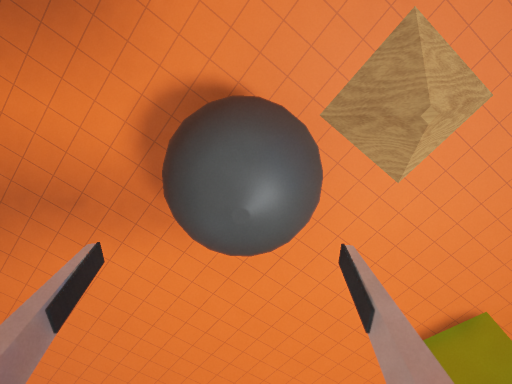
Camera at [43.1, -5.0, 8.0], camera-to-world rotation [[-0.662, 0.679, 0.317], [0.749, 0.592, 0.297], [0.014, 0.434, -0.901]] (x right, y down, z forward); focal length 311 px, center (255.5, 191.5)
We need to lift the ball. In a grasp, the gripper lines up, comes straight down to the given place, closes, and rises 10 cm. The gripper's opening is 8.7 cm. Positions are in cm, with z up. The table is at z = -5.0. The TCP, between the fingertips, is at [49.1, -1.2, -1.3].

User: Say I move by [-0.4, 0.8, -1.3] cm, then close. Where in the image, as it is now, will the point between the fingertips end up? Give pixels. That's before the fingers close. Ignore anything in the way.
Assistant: [246, 236]

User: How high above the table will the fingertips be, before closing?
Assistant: 2.4 cm

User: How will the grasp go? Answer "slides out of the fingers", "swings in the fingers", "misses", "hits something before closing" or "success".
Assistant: slides out of the fingers

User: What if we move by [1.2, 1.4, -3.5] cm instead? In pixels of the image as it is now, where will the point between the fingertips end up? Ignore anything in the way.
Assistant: [234, 239]

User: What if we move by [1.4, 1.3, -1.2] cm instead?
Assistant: [227, 272]

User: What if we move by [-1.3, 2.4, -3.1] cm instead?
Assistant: [284, 222]

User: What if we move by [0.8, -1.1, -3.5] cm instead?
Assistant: [198, 205]

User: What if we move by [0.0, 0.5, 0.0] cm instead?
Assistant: [232, 259]
